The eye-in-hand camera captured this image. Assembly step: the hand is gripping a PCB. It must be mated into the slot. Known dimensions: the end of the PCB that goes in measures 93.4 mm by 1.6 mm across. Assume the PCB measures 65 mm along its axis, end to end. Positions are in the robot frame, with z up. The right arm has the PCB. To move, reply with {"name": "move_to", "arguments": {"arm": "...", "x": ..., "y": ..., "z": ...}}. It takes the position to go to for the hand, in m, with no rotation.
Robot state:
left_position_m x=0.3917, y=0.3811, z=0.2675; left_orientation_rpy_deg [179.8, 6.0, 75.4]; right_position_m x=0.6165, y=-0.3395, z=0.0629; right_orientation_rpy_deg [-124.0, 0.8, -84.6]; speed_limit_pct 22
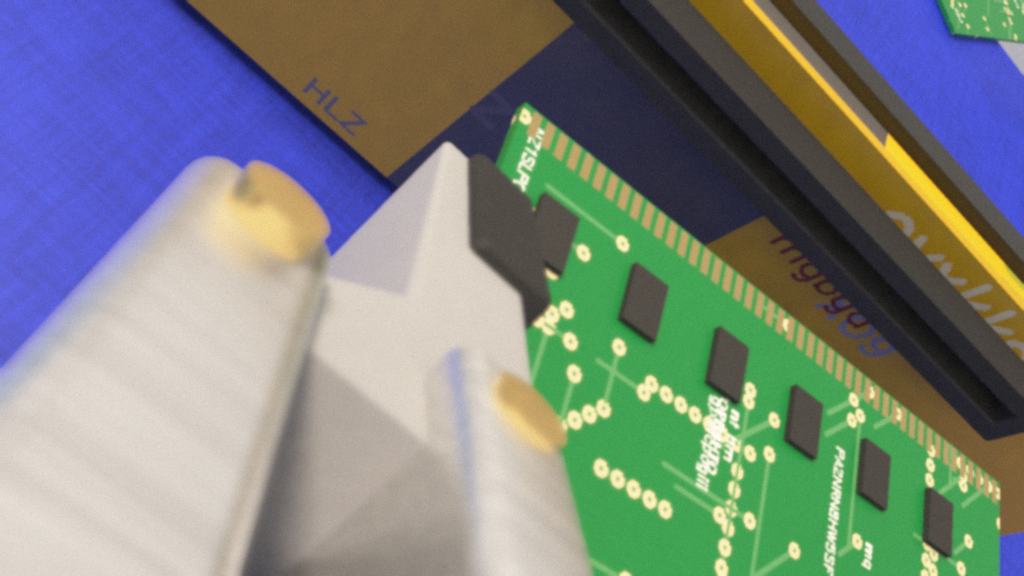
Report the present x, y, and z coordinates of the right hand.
x=0.6165, y=-0.3395, z=0.0629

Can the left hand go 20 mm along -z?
{"name": "move_to", "arguments": {"arm": "left", "x": 0.3917, "y": 0.3811, "z": 0.2475}}
